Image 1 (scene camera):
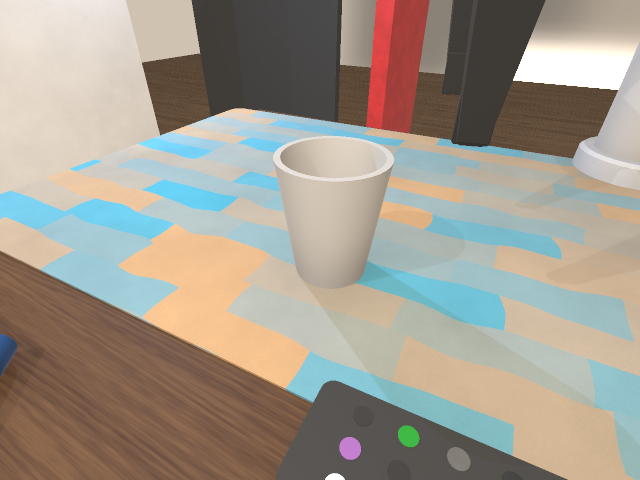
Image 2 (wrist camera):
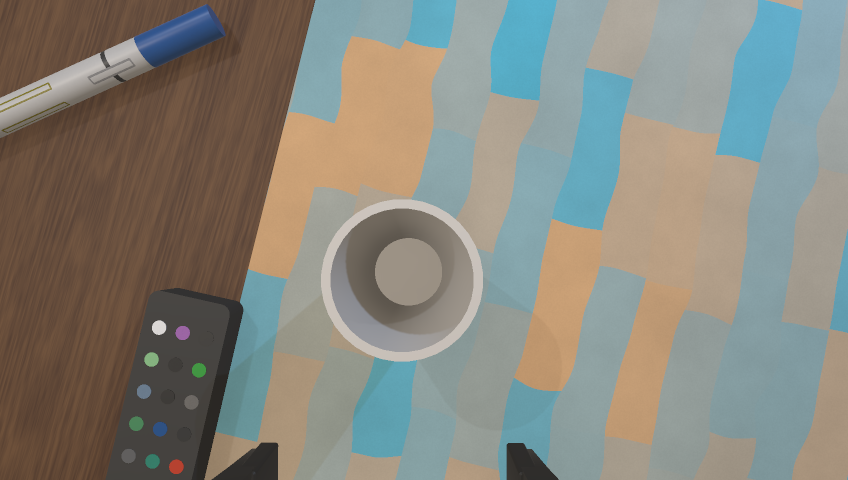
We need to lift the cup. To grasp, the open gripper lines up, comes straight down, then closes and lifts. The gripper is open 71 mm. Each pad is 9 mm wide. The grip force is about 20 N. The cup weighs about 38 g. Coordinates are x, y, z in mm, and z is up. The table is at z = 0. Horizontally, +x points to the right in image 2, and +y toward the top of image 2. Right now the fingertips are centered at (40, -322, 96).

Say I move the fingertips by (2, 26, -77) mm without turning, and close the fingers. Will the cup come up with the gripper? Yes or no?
No
